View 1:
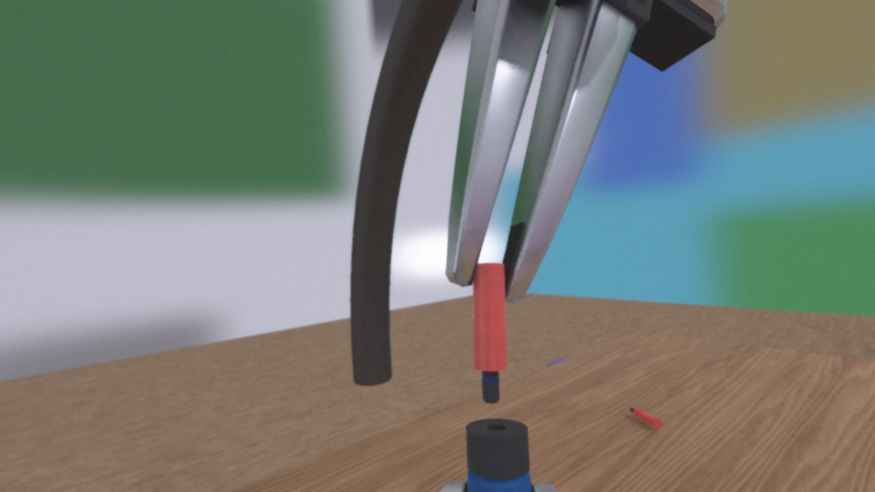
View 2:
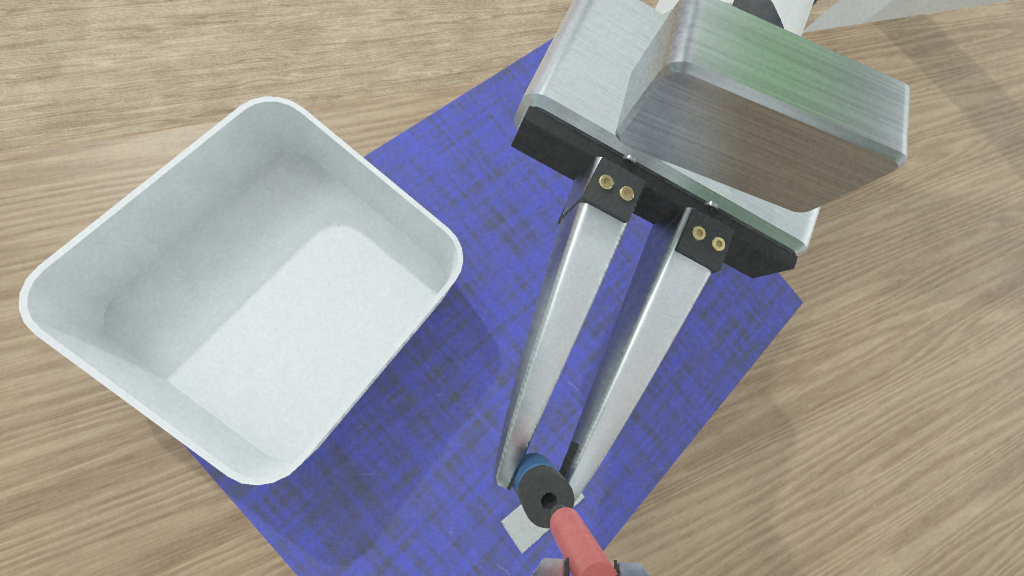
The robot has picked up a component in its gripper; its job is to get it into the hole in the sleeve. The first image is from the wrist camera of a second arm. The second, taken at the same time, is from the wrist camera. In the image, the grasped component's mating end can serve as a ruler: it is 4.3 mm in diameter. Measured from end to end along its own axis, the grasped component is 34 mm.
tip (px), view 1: x=491, y=402
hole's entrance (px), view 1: x=496, y=427
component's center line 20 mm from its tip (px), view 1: x=489, y=319
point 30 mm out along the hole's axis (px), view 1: x=491, y=302
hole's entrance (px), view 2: x=549, y=501
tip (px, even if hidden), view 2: x=558, y=510
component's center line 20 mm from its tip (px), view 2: x=579, y=547
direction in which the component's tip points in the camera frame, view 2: [-0.14, 0.06, 0.99]
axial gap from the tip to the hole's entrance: 5.8 mm
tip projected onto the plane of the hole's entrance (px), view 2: x=552, y=502
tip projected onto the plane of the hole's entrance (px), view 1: x=492, y=427

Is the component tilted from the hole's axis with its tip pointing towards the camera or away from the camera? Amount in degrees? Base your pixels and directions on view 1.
2° towards

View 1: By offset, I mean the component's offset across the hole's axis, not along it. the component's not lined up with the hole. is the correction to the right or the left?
to the right

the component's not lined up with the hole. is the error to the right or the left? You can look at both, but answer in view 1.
to the left

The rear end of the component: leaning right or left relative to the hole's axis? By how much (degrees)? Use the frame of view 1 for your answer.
1° right
